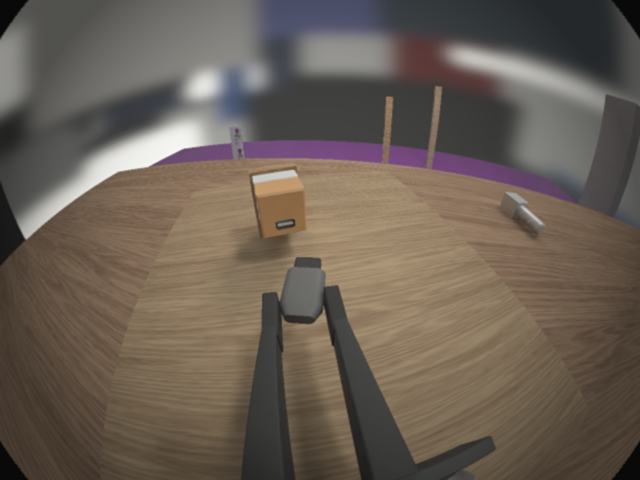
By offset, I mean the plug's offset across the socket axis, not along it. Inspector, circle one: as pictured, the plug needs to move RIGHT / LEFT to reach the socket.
Left
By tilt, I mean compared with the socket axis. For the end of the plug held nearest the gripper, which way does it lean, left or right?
left
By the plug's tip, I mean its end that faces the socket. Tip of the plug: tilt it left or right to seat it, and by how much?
Left by 21°
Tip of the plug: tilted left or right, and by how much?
Right by 21°
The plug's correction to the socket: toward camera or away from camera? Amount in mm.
Away from camera, 5.9 mm.
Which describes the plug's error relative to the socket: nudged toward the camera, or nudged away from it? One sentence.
It's nudged toward the camera.
